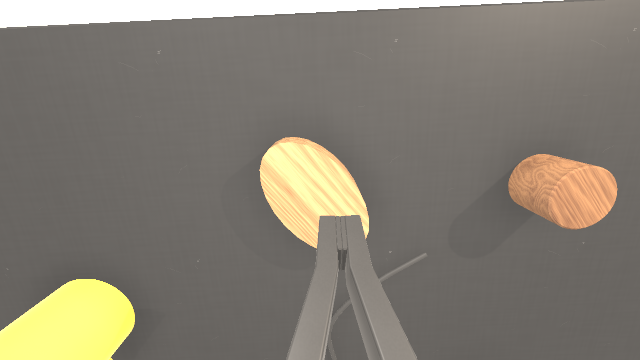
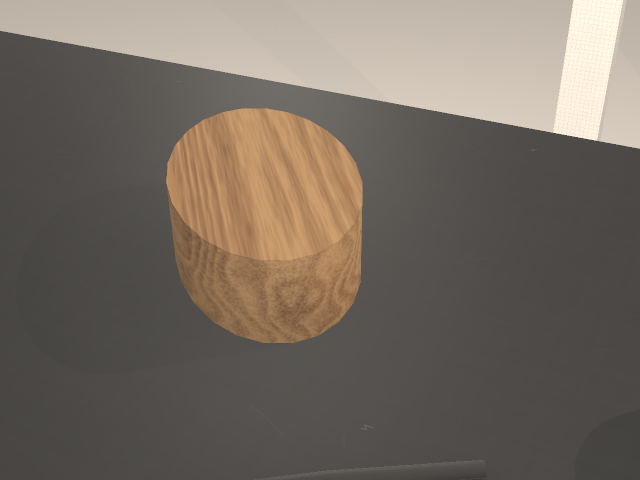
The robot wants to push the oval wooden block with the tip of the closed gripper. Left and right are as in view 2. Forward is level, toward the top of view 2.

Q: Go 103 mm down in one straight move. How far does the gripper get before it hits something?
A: About 92 mm
